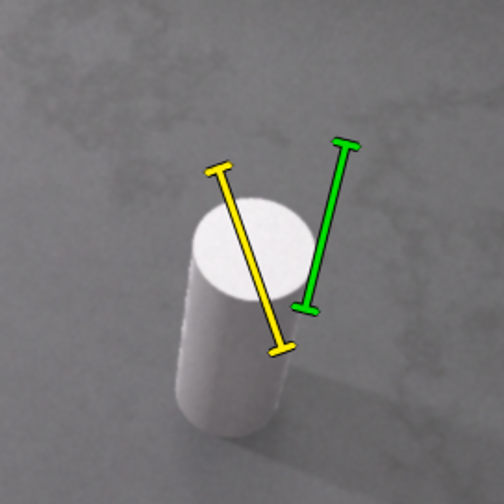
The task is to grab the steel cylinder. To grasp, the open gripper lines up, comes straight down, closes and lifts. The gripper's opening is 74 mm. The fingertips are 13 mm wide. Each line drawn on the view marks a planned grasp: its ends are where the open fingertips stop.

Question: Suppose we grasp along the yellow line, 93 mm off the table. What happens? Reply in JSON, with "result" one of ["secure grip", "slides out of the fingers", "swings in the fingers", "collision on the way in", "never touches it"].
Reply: {"result": "secure grip"}
